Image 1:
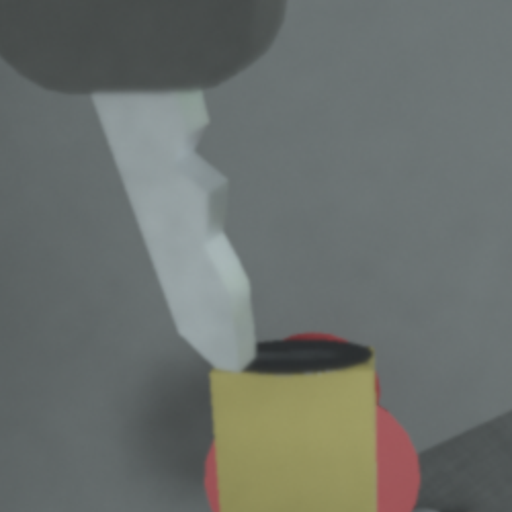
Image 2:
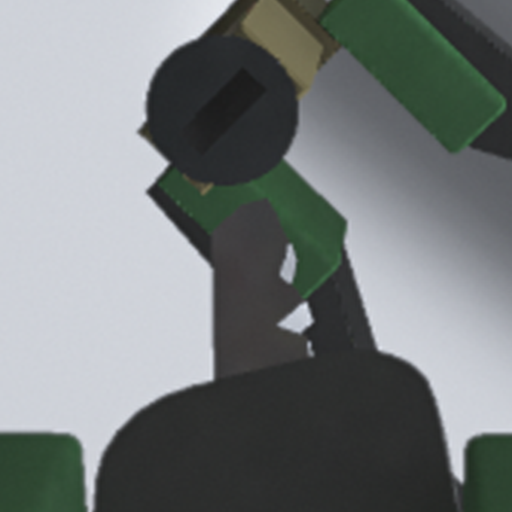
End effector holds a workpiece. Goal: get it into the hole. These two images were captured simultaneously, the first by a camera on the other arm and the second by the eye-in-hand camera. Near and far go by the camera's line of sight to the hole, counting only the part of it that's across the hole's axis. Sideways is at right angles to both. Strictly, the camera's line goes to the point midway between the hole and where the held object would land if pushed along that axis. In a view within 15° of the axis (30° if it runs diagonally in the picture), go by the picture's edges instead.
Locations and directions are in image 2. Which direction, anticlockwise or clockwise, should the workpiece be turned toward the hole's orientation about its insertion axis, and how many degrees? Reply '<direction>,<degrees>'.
anticlockwise,31
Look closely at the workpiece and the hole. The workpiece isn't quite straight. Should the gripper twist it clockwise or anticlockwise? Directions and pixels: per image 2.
anticlockwise
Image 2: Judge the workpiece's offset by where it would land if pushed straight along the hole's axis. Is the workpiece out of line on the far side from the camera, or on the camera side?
On the far side from the camera, 7 mm.
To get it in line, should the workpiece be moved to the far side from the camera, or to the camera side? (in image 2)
To the camera side, 7 mm.
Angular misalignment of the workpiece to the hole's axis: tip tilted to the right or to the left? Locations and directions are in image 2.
left
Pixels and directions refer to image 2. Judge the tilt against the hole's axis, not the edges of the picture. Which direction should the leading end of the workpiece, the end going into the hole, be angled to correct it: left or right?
right
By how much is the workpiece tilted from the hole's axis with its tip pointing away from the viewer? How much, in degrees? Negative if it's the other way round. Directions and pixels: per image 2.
-16
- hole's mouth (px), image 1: x=296, y=355
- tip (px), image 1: x=235, y=362
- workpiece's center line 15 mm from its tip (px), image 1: x=178, y=188
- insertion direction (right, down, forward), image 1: [0.02, 0.95, 0.31]
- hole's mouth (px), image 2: x=222, y=111
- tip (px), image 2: x=258, y=210
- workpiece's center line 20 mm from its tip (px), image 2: x=265, y=362
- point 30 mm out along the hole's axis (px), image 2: x=168, y=204
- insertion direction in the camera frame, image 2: [0.04, -0.27, 0.96]
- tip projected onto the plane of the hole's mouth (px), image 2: x=259, y=206
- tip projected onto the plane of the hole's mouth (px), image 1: x=236, y=380
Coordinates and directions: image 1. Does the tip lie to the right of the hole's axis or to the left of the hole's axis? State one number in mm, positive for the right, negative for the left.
-5
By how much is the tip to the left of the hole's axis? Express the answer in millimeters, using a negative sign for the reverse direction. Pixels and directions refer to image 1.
5
